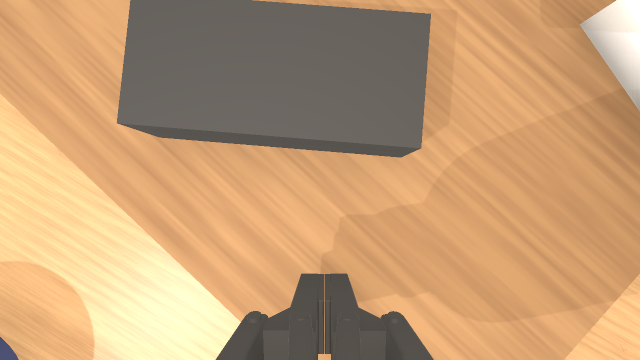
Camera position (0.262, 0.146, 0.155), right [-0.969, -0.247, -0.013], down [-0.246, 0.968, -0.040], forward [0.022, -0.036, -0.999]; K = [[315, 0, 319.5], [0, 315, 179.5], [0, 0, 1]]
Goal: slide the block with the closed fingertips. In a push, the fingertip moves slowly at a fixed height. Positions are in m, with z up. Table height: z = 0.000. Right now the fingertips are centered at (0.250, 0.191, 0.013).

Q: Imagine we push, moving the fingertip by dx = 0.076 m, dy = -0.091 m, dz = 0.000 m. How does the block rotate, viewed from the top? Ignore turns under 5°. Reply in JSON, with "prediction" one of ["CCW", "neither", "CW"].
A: {"prediction": "CW"}
